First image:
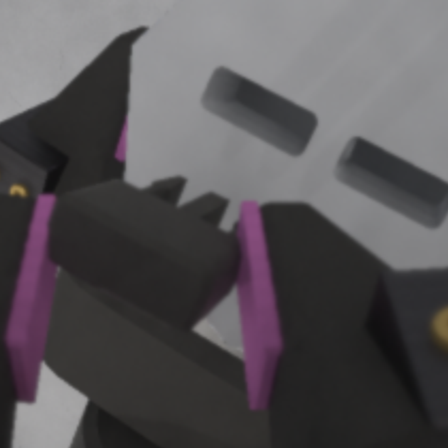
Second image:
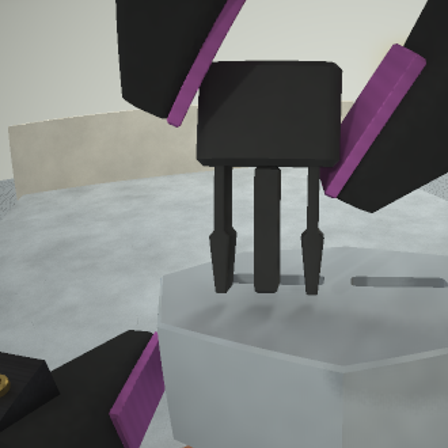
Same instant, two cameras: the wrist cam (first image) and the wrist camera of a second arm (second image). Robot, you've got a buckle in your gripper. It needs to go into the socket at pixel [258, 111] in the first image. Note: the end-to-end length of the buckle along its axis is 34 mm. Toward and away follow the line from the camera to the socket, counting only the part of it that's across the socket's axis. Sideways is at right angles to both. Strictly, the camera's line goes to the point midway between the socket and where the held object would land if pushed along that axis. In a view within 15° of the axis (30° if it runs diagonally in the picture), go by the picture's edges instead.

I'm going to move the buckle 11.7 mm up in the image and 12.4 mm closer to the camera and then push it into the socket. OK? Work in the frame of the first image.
No. Twist the buckle 4.4° clockwise, as seen from its rear end. Then make that move, and guide it straight in.
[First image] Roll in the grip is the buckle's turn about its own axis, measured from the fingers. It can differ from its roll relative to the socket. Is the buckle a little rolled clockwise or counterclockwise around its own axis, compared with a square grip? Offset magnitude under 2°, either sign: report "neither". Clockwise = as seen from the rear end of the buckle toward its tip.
clockwise
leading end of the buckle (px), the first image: (214, 212)
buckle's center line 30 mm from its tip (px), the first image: (135, 256)
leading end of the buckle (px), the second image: (267, 289)
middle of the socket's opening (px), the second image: (276, 279)
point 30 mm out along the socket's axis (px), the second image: (276, 122)
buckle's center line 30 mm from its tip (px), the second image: (270, 94)
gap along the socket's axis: 2.8 mm
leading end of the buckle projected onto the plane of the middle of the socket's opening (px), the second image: (268, 306)
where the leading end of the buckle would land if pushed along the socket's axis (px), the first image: (220, 208)
